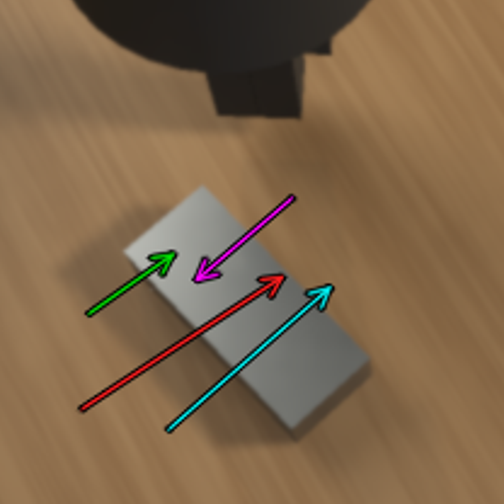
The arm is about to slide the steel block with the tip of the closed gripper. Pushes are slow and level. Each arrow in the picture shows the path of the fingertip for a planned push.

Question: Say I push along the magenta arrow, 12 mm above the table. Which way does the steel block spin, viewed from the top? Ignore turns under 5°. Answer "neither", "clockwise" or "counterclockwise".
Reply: counterclockwise
